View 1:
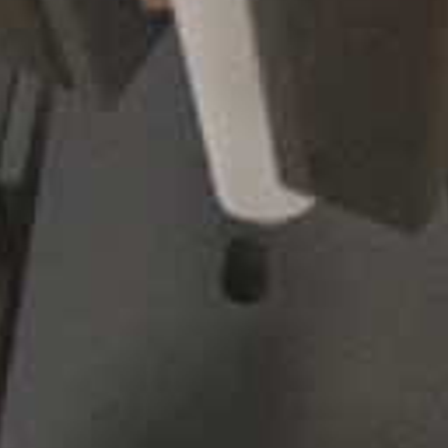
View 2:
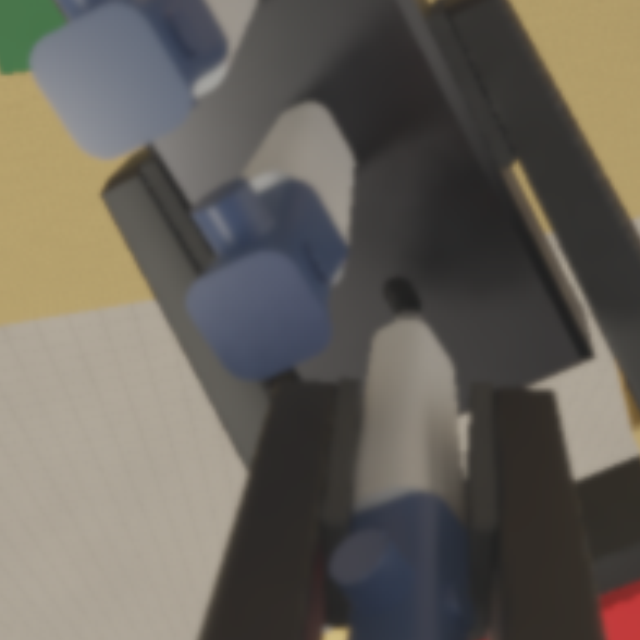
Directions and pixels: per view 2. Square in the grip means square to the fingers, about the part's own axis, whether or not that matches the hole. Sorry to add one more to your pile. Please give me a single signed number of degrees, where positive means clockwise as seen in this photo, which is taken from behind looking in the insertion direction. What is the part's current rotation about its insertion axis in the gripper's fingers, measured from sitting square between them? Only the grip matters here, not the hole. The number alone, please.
-30

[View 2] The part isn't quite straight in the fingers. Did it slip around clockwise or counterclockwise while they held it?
It slipped around counterclockwise, 30 degrees.

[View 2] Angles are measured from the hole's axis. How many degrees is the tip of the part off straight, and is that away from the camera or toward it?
9°, toward the camera

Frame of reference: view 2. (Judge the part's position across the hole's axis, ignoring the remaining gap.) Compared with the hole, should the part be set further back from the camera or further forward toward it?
Further back

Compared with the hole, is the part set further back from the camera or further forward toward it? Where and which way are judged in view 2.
Further forward

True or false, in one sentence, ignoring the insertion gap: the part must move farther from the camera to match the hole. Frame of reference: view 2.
True, it must move farther from the camera.

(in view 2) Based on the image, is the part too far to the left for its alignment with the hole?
No

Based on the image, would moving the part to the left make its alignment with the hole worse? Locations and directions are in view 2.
No

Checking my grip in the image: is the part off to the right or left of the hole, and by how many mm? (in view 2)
Right, 1.8 mm

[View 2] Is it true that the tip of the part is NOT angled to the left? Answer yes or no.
no
